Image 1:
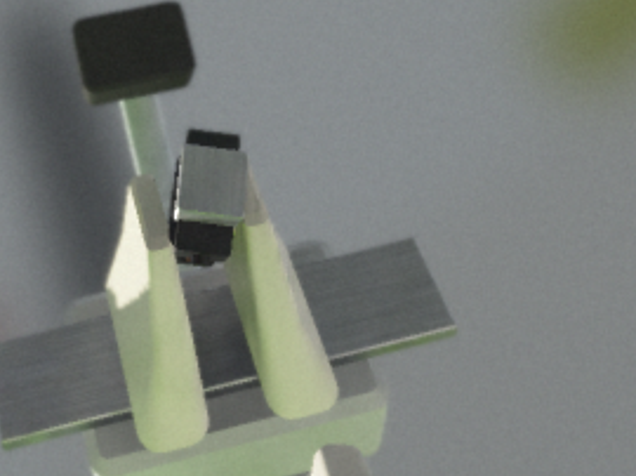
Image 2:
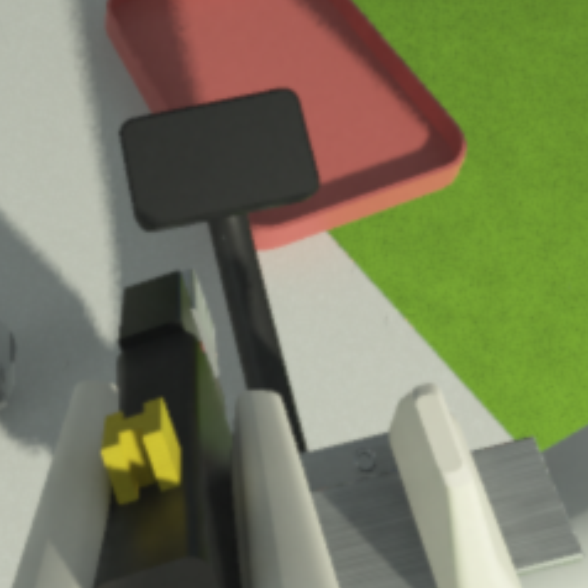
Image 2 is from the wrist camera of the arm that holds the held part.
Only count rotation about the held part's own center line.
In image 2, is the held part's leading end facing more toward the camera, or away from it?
Away
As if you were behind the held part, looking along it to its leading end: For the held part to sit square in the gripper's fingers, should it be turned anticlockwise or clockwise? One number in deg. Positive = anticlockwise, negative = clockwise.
-21
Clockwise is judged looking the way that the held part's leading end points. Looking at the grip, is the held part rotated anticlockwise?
Yes
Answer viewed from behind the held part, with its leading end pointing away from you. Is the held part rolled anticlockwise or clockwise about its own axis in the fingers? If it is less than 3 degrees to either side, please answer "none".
Anticlockwise
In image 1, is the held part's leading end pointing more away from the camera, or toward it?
Toward
